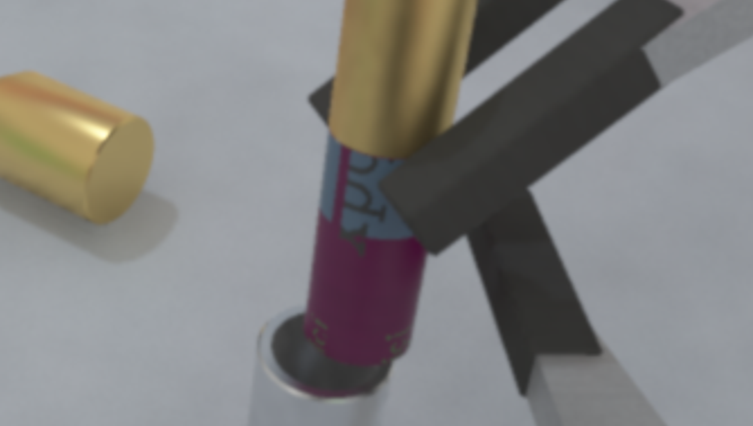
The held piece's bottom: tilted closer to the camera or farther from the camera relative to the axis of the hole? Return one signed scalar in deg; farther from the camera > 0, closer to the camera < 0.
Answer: -8

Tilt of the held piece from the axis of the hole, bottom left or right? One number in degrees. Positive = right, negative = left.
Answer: +2

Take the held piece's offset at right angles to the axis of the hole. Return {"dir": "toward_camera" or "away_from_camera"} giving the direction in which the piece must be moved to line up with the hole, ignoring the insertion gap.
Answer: {"dir": "toward_camera"}

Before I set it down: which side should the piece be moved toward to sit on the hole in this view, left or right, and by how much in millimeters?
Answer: Left, 4 millimeters

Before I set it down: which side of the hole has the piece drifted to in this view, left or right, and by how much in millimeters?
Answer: Right, 4 millimeters

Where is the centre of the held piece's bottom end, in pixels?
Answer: (356, 334)

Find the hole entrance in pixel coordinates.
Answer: (326, 349)

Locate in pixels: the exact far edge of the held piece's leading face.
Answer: (362, 304)

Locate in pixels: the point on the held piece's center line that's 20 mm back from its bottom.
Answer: (377, 205)

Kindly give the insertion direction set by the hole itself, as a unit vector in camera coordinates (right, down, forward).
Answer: [-0.04, 0.75, 0.66]

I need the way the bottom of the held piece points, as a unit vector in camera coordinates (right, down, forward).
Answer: [-0.04, 0.83, 0.55]

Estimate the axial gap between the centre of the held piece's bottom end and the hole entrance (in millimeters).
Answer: 1

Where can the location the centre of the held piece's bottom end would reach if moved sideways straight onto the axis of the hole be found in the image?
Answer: (327, 342)

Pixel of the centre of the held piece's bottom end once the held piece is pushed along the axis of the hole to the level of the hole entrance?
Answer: (355, 341)

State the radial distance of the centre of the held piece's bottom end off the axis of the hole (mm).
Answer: 4
